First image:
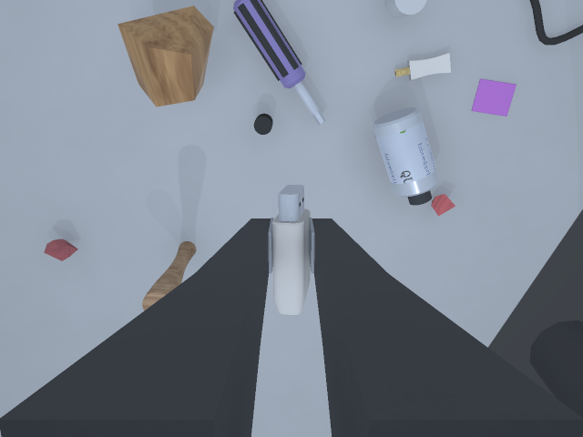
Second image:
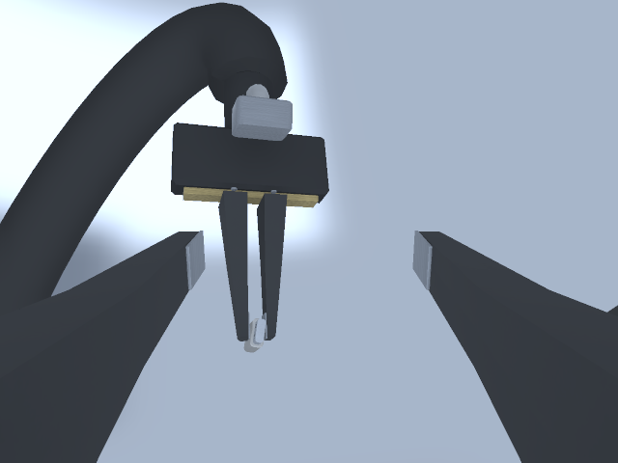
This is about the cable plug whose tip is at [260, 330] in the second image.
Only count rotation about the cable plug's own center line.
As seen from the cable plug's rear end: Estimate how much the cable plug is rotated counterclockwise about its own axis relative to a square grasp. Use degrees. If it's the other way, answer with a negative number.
9

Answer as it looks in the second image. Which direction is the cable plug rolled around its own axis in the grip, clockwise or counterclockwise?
Clockwise

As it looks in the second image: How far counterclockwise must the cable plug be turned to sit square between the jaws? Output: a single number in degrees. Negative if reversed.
9
